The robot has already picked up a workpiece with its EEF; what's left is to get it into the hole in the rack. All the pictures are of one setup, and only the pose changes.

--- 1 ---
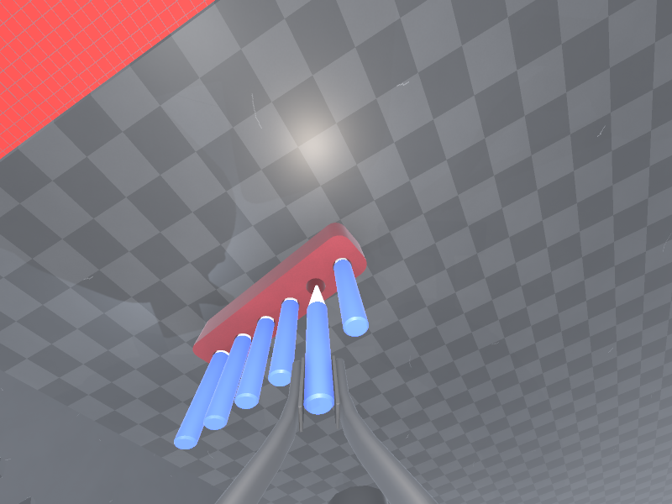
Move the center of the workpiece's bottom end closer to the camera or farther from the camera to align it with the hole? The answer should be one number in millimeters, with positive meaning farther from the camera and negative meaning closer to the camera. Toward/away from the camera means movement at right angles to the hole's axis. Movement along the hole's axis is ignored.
0.5

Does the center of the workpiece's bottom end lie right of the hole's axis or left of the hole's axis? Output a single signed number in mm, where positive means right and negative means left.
0.6

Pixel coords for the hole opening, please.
[315, 286]

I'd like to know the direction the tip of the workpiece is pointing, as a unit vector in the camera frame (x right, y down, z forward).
[-0.10, -0.41, 0.91]

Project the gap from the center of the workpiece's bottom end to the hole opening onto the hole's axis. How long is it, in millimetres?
1.0 mm

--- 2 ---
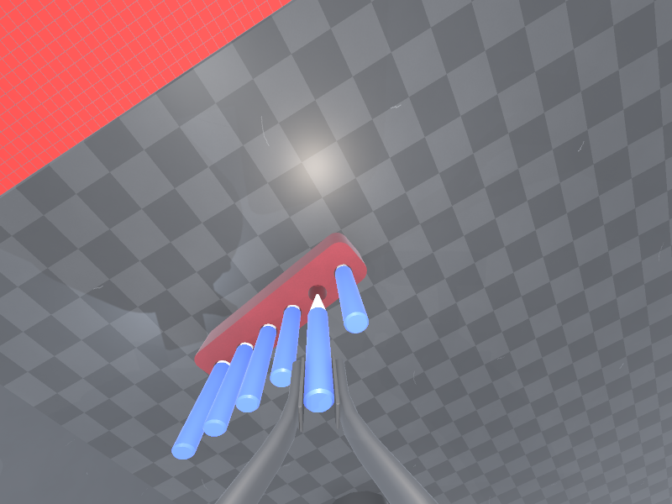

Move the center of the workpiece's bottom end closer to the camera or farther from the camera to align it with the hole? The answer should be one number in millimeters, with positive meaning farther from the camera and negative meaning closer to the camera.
0.0

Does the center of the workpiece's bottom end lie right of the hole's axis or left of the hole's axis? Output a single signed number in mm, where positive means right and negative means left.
0.0

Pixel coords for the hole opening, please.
[317, 293]

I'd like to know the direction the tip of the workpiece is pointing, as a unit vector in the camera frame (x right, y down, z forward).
[-0.10, -0.31, 0.95]

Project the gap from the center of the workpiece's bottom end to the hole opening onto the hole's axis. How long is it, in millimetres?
3.0 mm

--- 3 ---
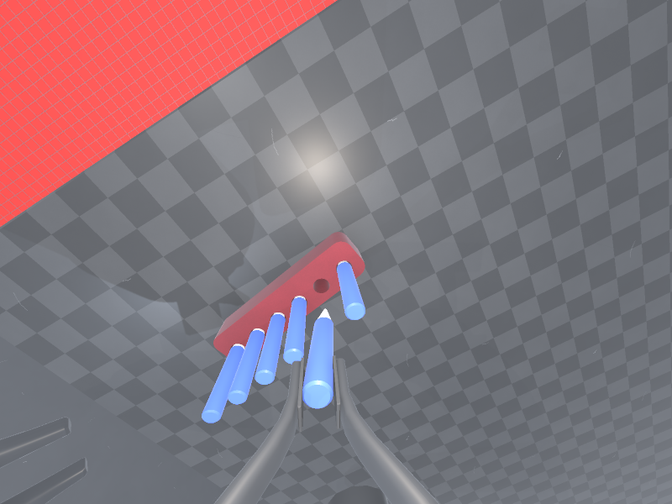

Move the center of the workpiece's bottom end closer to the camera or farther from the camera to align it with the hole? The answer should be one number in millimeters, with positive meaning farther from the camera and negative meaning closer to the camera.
-4.5

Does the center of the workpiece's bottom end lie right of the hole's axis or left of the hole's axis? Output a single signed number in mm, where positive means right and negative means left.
2.0

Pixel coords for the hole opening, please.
[321, 286]

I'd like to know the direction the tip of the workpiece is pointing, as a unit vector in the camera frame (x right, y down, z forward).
[-0.02, -0.14, 0.99]

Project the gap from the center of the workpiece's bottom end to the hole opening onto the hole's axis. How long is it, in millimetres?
26.8 mm

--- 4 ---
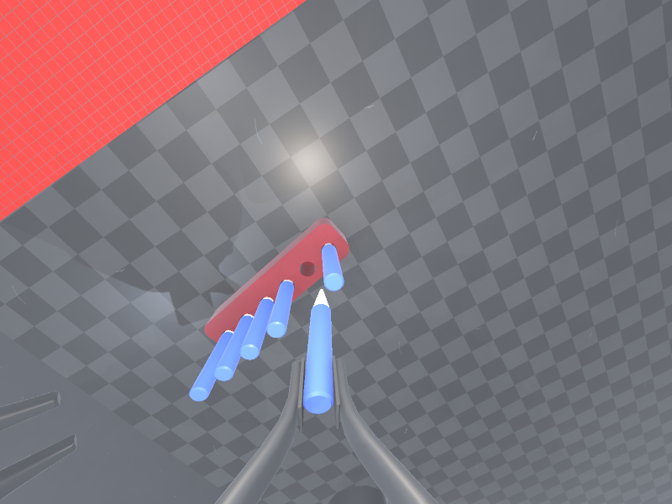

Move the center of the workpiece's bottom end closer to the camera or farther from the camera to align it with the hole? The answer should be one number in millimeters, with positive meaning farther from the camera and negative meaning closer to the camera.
-0.7

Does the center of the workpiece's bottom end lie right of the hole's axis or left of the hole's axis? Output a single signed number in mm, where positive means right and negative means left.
10.7

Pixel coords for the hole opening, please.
[307, 269]

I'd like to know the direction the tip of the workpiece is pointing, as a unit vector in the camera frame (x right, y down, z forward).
[-0.06, -0.37, 0.93]

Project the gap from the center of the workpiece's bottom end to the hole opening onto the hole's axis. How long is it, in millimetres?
35.6 mm

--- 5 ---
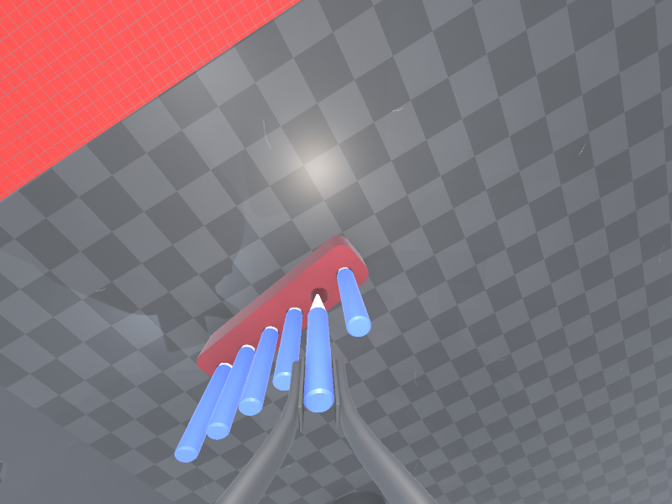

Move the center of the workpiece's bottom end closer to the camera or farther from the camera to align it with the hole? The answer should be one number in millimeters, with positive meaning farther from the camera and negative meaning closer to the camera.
1.9

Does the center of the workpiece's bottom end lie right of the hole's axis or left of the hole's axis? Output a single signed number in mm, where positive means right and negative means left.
-1.2

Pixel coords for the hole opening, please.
[319, 295]

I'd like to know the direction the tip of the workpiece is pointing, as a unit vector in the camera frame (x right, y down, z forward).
[-0.10, -0.31, 0.95]

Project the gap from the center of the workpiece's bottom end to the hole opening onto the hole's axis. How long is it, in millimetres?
2.6 mm

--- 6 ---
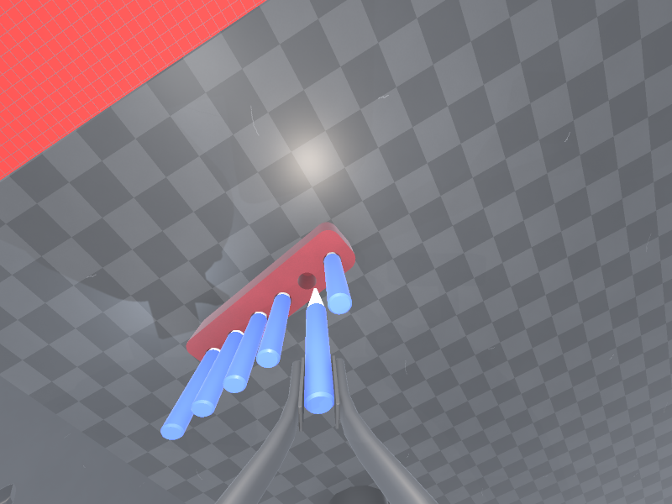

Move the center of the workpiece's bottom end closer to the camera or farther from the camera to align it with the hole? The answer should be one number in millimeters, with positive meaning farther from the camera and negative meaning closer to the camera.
-1.7

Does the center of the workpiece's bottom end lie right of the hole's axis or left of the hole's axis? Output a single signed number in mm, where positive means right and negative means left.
6.0

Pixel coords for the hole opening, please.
[307, 281]

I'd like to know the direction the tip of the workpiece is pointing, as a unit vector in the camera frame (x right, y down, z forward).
[-0.11, -0.38, 0.92]

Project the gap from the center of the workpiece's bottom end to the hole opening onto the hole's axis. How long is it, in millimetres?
9.0 mm

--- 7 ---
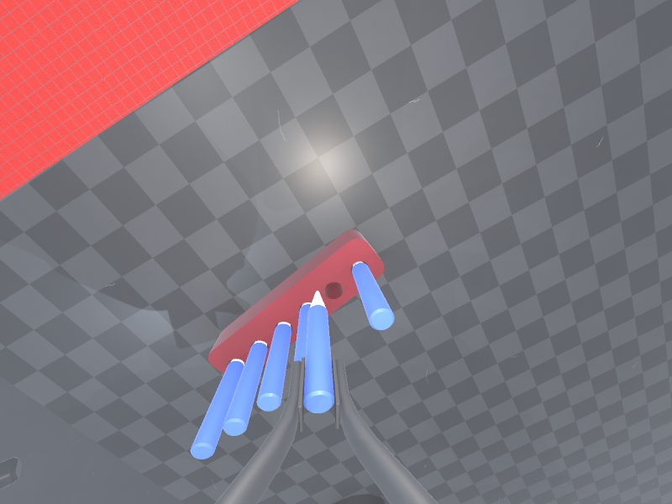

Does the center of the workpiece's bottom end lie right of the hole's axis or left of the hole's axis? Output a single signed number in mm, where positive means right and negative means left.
-11.3

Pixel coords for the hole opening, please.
[333, 290]

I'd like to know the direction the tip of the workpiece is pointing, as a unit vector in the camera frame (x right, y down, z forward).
[-0.10, -0.35, 0.93]

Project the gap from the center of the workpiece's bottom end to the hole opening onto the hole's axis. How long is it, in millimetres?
0.2 mm

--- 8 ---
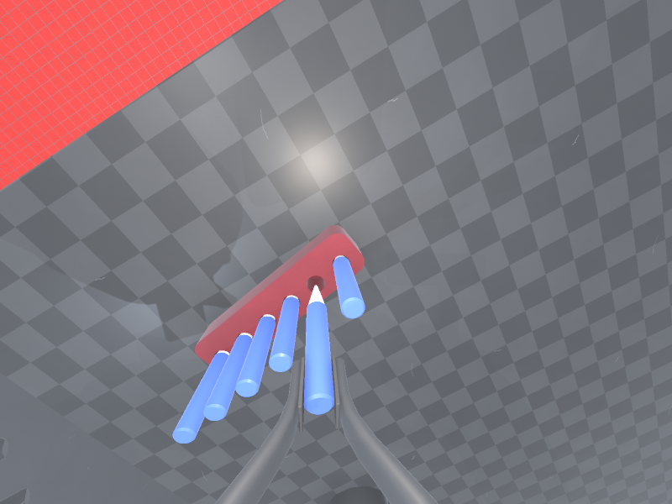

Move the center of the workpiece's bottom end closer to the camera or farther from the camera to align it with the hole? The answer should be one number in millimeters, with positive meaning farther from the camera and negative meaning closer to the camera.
2.1

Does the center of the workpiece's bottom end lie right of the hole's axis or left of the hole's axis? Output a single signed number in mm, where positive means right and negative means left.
0.0

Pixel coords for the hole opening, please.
[315, 284]

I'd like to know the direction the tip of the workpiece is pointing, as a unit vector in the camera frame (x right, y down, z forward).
[-0.11, -0.41, 0.90]

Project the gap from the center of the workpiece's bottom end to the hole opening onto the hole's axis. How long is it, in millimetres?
8.0 mm
